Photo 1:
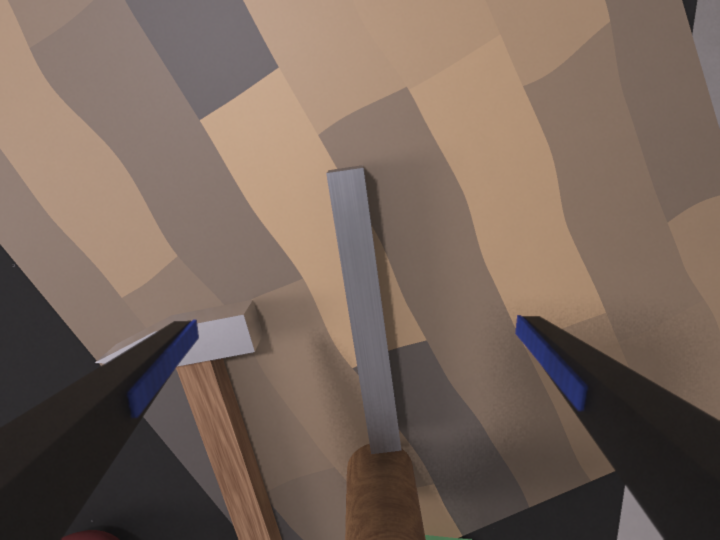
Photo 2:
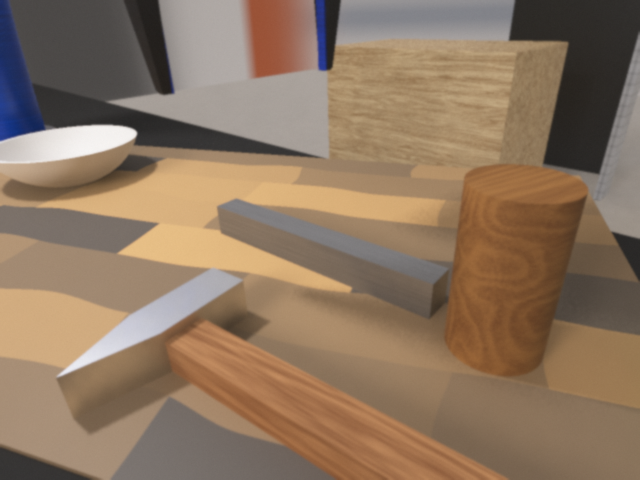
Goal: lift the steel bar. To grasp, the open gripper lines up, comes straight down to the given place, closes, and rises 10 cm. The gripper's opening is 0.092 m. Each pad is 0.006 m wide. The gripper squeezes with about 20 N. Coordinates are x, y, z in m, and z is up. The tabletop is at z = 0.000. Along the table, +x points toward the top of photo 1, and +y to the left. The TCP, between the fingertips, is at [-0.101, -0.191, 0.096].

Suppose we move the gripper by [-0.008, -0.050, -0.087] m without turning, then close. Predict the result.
A finger hits the steel bar on the way in.

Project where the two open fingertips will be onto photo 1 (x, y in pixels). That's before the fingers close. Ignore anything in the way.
[365, 268] and [552, 266]

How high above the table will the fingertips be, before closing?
0.009 m

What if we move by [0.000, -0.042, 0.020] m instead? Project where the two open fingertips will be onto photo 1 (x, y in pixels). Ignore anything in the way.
[339, 361] and [710, 356]

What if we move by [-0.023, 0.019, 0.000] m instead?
[143, 399] and [445, 394]

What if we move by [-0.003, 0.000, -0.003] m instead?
[202, 332] and [511, 328]

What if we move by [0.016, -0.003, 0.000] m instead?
[204, 274] and [534, 270]
